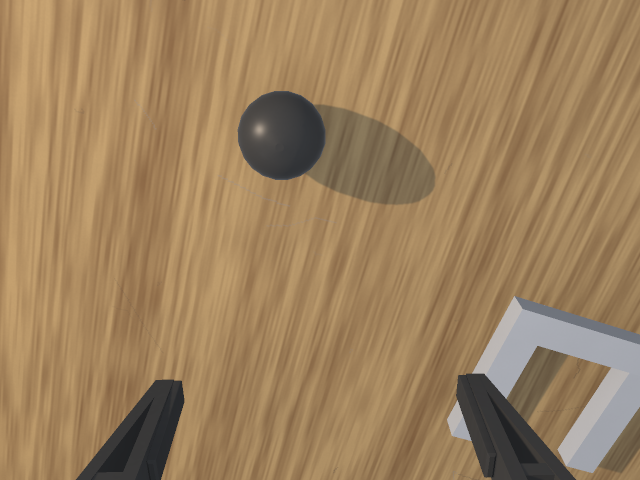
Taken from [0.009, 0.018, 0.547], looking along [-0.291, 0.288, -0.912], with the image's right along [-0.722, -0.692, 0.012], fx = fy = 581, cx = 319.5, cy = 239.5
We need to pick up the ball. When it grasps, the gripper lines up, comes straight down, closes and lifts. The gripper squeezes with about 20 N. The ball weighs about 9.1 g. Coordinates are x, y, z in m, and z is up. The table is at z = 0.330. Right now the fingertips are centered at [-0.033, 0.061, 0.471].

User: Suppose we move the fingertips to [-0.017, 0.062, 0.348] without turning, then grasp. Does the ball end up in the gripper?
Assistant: Yes

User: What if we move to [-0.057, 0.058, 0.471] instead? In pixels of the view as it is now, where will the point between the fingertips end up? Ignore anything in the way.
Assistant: [433, 454]

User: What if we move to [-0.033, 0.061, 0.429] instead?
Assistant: [318, 267]

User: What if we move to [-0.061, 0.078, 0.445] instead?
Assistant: [357, 429]

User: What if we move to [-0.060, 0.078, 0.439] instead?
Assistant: [351, 407]

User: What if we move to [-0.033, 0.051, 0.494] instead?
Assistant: [377, 461]
